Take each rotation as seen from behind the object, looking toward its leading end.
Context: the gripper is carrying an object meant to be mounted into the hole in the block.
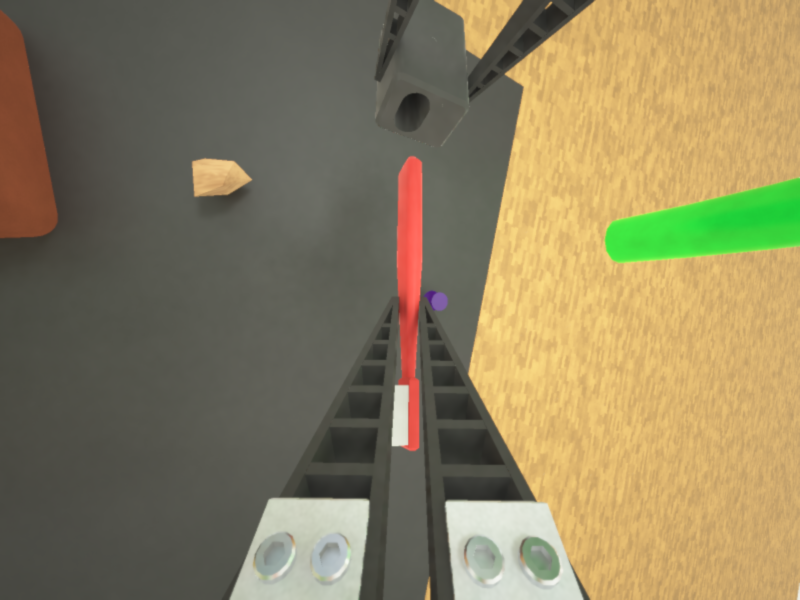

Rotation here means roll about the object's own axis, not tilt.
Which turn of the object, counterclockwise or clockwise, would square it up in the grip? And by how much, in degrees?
counterclockwise, 25 deg
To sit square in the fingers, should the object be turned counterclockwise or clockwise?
counterclockwise
